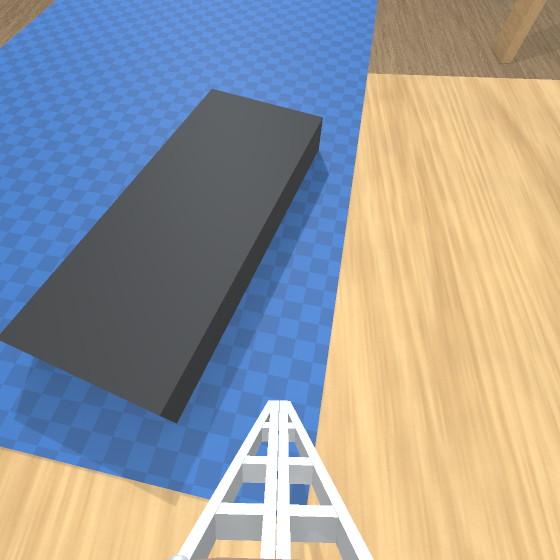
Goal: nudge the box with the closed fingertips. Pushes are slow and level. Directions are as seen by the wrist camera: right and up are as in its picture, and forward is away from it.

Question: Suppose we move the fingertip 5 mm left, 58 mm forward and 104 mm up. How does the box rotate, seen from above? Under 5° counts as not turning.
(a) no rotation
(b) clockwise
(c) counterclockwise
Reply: c

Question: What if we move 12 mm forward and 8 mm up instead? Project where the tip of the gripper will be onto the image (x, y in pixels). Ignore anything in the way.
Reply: (279, 377)

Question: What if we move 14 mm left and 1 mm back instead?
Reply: (243, 406)

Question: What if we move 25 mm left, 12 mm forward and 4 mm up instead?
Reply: (221, 386)
